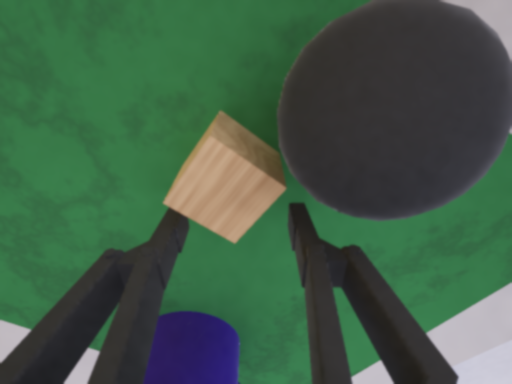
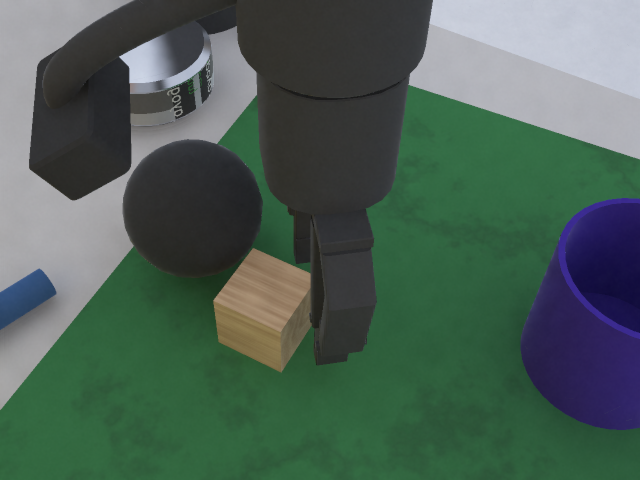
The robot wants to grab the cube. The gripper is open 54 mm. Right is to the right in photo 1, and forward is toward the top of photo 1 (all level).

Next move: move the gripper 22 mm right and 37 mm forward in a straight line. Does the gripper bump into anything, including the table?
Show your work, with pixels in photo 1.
Path of the gripper's tip: (238, 215) to (281, 150)
Height above the table: 13 mm to 13 mm
After 12 mm, a finger hits the cube at (194, 187).
Answer: Yes
